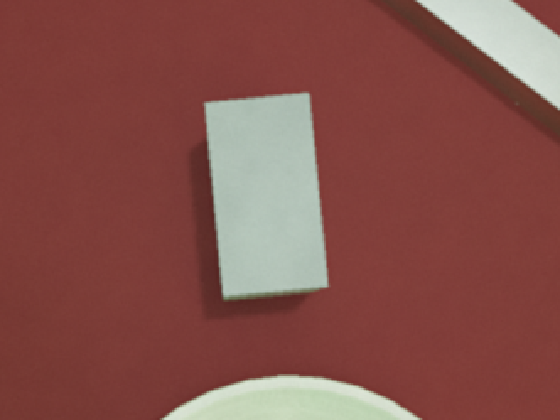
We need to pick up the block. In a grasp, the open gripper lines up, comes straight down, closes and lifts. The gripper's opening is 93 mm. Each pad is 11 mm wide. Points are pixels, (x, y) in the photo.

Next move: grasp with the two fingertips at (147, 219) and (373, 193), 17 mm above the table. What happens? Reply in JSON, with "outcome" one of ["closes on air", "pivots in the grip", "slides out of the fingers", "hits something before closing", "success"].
{"outcome": "success"}
